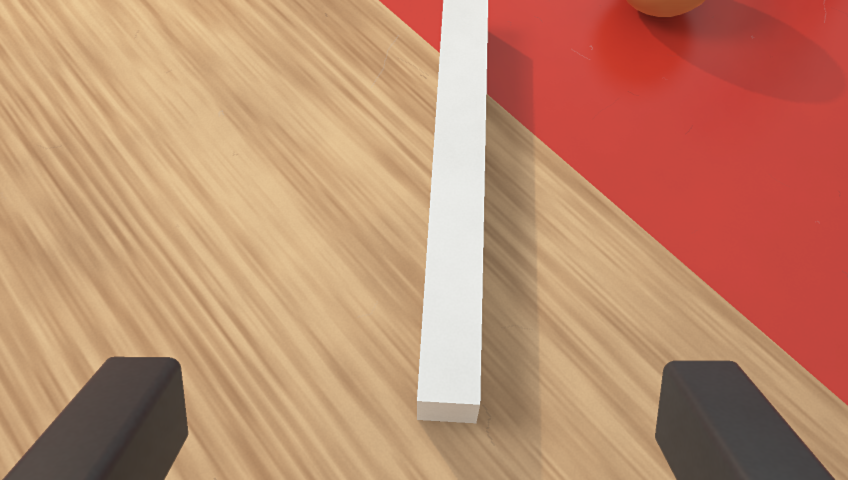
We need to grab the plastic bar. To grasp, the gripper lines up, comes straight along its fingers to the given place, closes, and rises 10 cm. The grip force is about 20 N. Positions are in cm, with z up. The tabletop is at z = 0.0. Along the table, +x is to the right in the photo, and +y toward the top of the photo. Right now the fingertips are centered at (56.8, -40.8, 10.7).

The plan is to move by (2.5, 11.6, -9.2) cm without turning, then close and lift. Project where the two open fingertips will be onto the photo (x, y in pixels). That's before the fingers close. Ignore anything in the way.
(372, 181) and (604, 182)

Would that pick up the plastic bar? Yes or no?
Yes

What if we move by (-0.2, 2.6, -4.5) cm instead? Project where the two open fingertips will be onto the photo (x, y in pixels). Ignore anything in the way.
(242, 359) and (583, 361)

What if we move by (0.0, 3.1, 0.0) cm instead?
(212, 251) and (631, 253)

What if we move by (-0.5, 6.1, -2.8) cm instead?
(234, 207) and (567, 209)

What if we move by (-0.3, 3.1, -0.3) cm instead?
(200, 260) and (612, 263)
